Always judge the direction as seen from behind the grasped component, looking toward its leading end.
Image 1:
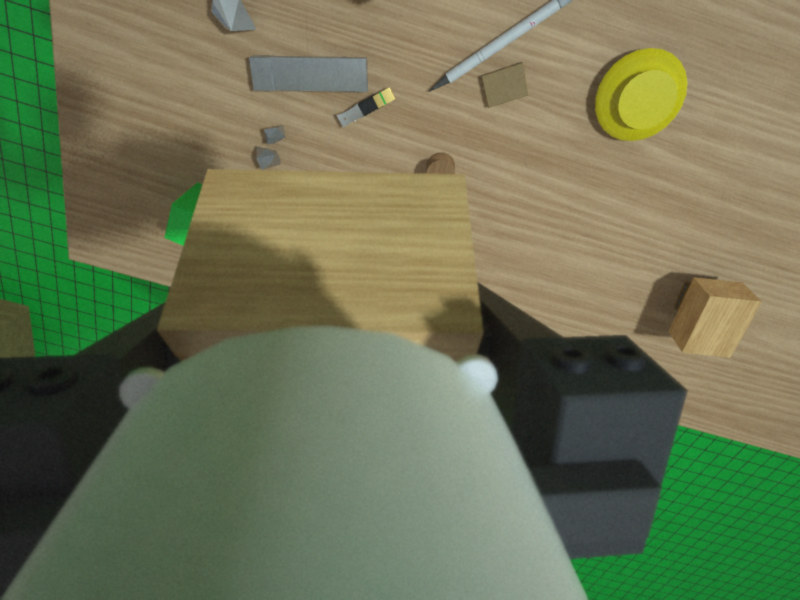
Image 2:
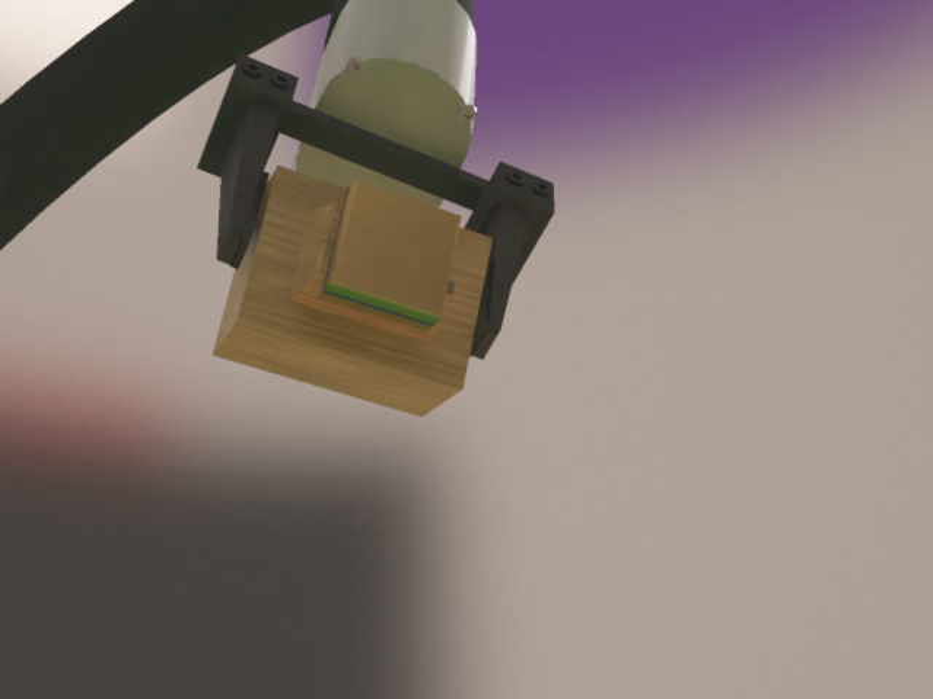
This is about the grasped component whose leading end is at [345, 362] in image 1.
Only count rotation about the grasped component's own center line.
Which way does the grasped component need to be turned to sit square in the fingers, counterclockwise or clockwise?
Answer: Counterclockwise
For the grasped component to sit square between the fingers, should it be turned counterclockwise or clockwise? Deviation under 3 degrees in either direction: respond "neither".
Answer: Counterclockwise
